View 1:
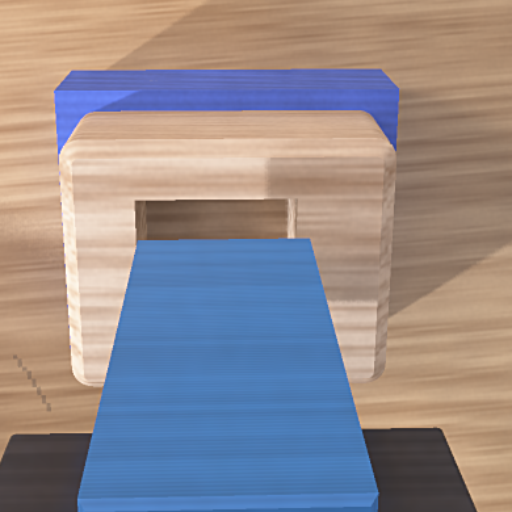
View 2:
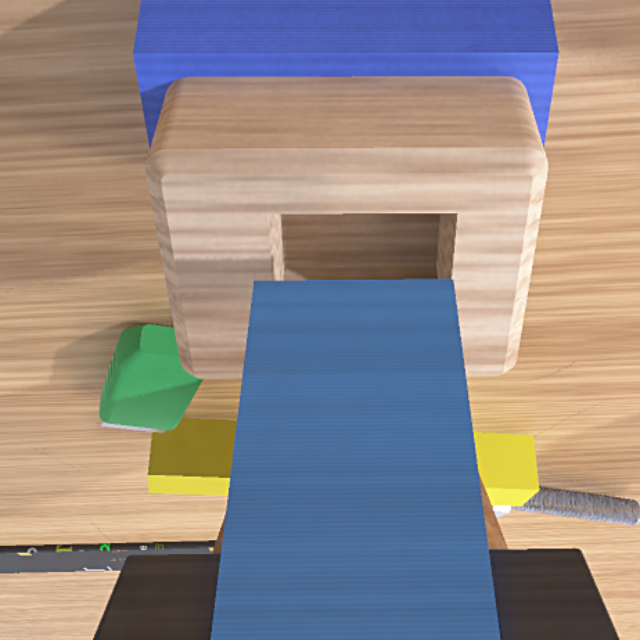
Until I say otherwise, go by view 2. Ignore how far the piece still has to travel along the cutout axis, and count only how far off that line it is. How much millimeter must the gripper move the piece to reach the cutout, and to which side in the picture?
1 mm to the right
